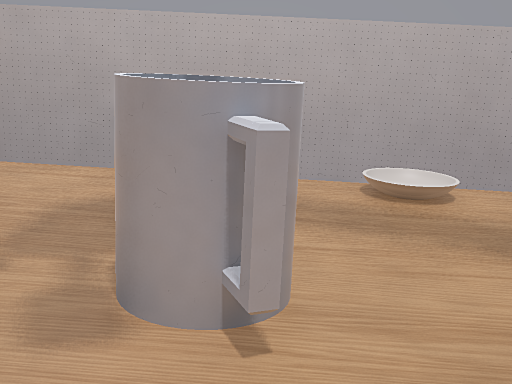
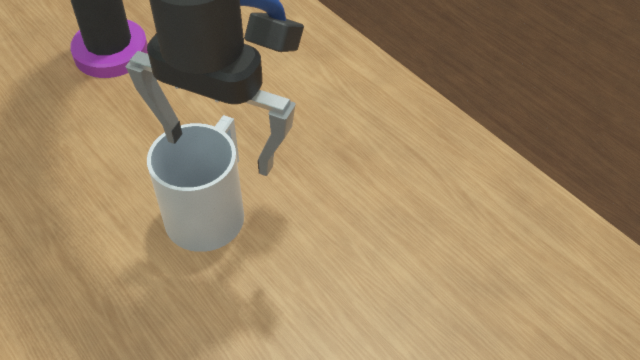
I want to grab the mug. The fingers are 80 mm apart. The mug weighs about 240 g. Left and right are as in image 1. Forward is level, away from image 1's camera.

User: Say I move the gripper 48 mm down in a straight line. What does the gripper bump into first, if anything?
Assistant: Nothing
